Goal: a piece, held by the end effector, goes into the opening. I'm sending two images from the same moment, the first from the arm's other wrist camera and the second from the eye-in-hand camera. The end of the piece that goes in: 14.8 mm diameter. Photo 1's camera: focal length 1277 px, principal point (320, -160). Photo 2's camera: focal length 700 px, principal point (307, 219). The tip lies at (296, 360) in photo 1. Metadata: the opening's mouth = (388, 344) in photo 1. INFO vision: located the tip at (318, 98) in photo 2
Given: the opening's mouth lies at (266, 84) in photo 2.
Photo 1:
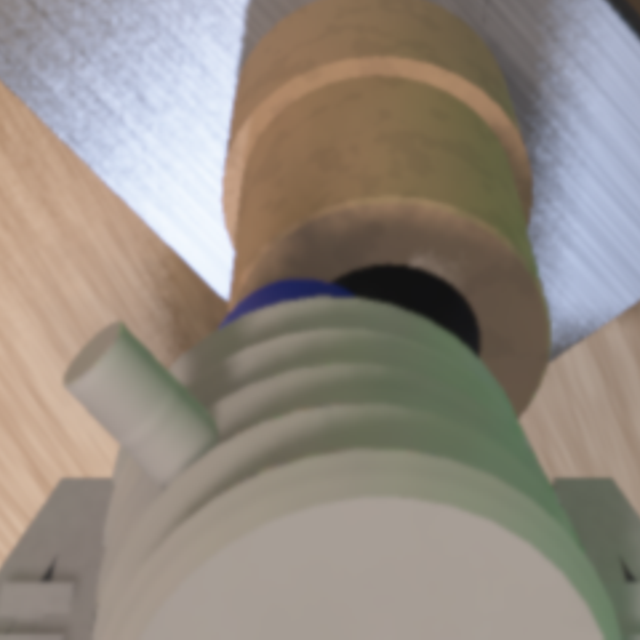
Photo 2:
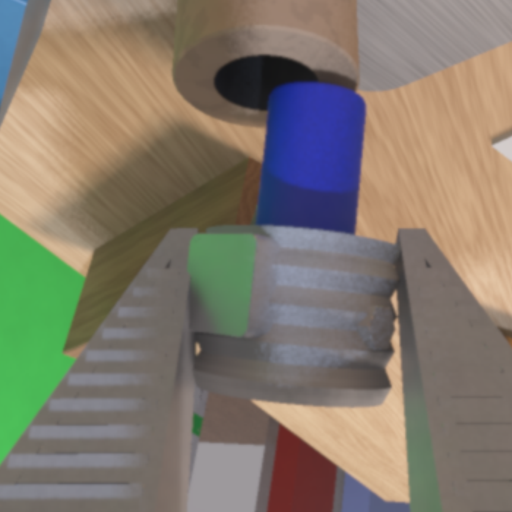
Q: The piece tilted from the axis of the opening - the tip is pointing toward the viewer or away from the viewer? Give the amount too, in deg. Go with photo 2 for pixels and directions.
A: 13° toward
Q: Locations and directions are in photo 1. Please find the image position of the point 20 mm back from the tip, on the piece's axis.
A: (320, 493)
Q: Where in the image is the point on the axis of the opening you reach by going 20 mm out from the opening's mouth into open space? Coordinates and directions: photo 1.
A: (403, 528)
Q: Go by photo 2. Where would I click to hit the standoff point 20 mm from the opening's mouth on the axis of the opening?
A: (264, 207)
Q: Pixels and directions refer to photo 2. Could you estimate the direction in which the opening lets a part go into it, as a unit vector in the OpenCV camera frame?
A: [-0.01, -0.93, 0.36]
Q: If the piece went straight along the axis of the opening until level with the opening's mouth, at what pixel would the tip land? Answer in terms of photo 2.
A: (318, 85)
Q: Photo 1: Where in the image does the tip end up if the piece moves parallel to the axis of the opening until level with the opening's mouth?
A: (297, 342)
